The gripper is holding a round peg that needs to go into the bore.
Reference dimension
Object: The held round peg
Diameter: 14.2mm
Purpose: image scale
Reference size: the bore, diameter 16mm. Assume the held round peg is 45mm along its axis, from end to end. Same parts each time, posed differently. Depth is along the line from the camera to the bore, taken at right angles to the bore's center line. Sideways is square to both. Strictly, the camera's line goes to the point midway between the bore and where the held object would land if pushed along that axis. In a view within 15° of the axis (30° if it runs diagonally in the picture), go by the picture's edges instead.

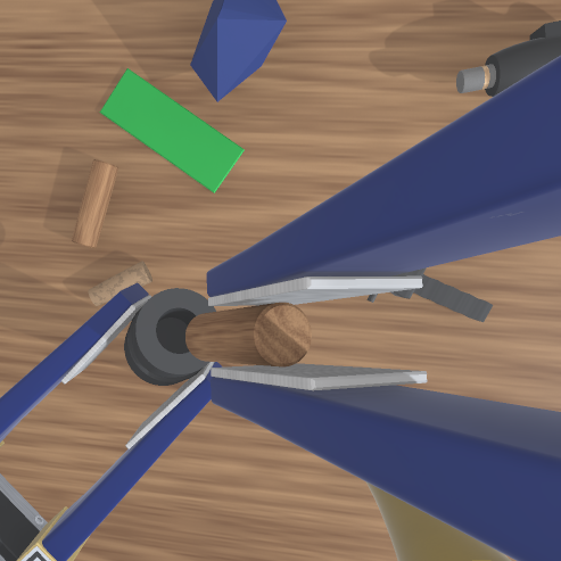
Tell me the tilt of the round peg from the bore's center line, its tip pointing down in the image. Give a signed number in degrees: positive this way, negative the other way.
-6.8

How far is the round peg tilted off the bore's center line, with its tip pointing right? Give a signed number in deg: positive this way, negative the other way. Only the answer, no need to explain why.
-10.7
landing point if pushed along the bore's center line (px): (191, 347)

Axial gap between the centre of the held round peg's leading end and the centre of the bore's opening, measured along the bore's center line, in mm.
Unclear when looking along the axis: probably 18 to 38 mm. A side view would help.

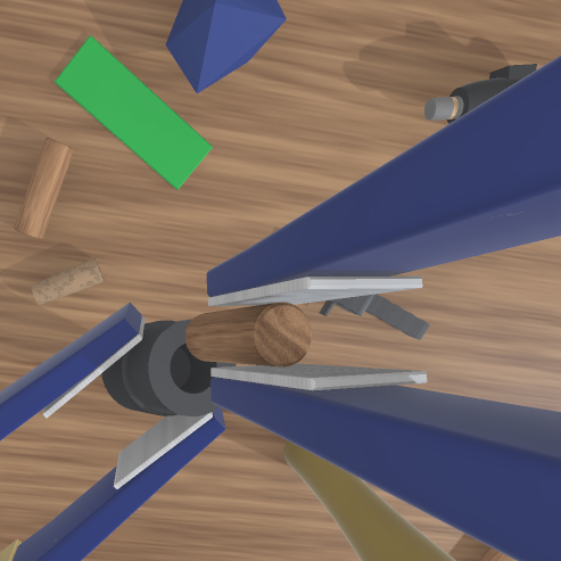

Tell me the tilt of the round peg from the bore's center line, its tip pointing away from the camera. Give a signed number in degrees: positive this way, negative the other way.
4.8

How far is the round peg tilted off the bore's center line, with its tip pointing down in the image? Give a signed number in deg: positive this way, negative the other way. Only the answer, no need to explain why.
-2.1
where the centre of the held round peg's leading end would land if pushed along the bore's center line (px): (194, 338)
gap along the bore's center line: 8.9 mm

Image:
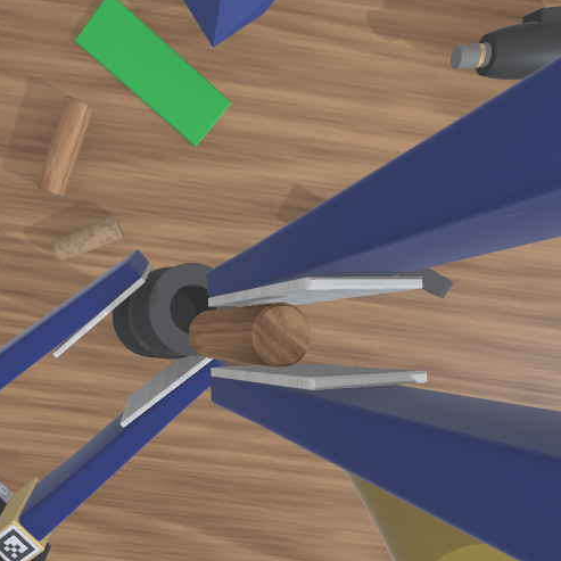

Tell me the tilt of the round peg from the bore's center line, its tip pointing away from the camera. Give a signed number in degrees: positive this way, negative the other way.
2.1

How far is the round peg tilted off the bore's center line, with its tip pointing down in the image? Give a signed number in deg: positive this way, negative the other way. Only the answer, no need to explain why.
-1.1
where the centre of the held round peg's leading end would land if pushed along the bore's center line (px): (193, 335)
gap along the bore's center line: 14.1 mm

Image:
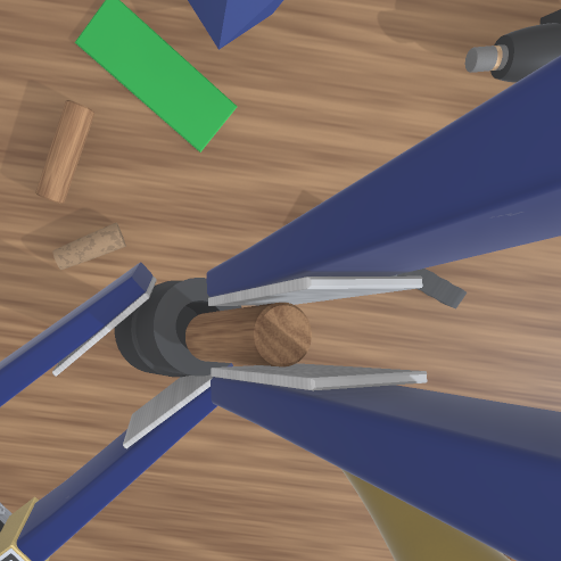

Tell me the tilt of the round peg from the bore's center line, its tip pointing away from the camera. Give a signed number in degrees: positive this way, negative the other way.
0.0

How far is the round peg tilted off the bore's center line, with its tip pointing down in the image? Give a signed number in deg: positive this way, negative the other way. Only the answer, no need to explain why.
0.0
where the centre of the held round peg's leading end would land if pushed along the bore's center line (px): (201, 337)
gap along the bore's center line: 4.9 mm

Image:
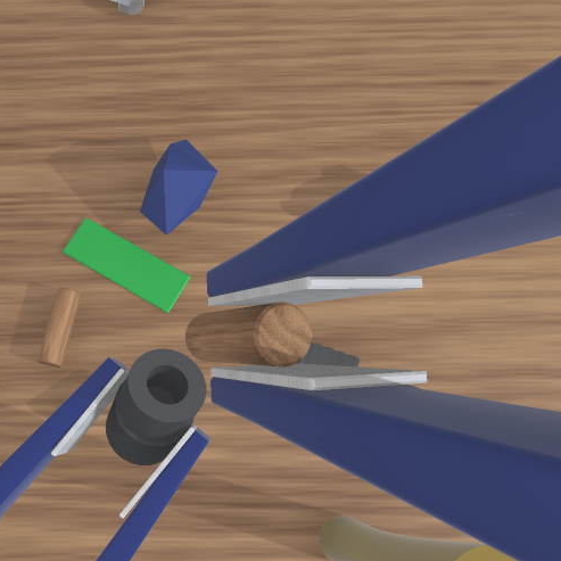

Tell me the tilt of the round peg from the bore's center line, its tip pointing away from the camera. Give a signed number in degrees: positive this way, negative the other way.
23.0

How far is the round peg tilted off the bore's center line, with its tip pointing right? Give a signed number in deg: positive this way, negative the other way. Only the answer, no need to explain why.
-17.9
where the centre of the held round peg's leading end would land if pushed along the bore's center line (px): (168, 400)
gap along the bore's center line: 47.0 mm

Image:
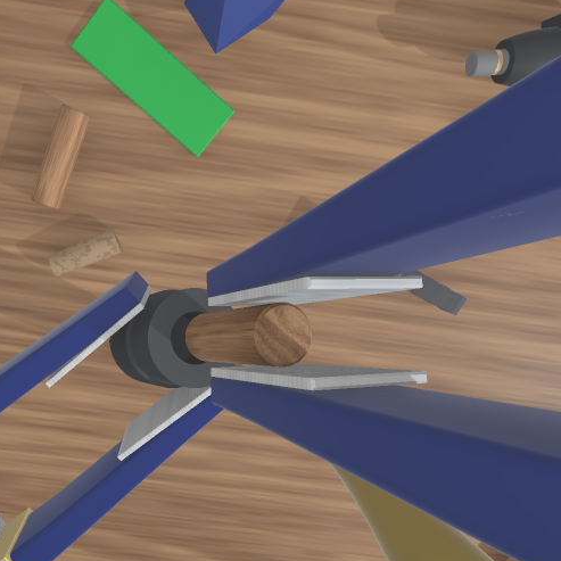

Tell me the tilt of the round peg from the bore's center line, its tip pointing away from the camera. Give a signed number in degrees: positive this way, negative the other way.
0.0

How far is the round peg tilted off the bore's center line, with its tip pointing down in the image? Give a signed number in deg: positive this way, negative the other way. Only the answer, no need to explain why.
0.0
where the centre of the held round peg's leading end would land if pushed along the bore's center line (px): (203, 337)
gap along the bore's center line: 2.5 mm

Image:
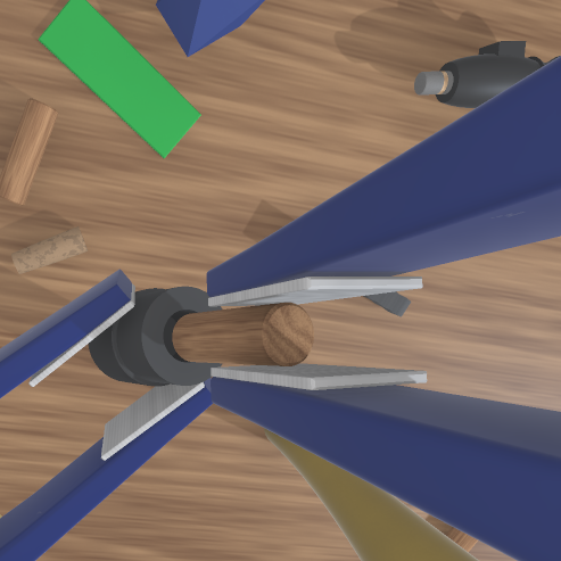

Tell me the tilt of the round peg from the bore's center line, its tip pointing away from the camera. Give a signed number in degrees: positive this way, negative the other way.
0.0

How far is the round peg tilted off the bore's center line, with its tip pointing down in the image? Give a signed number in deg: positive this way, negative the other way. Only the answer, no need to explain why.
0.0
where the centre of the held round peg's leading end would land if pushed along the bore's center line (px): (185, 337)
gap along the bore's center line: 4.6 mm

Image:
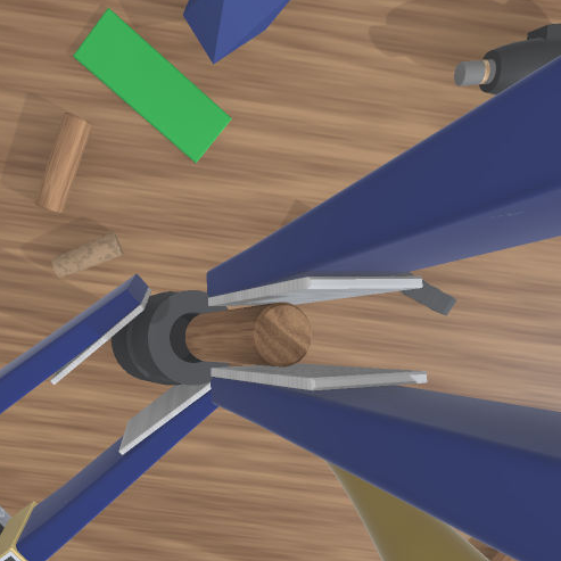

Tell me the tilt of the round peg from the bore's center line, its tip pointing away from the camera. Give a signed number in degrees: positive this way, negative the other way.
0.0

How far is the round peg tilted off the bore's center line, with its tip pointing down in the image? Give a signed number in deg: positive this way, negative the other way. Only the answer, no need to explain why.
0.0
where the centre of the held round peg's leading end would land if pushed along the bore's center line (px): (193, 337)
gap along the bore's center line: 11.1 mm
